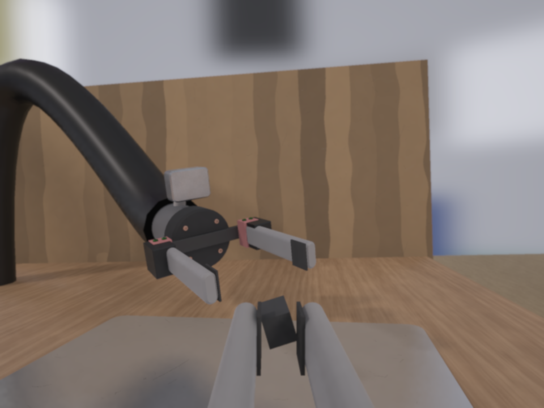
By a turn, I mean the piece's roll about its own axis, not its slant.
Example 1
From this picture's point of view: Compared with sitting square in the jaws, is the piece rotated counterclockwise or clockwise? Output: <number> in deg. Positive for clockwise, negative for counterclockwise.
-16.6
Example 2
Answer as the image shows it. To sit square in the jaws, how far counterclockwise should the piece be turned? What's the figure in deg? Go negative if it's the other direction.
-16.6
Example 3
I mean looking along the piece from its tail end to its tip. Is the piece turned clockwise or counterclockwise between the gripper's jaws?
counterclockwise
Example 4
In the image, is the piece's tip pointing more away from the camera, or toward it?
away
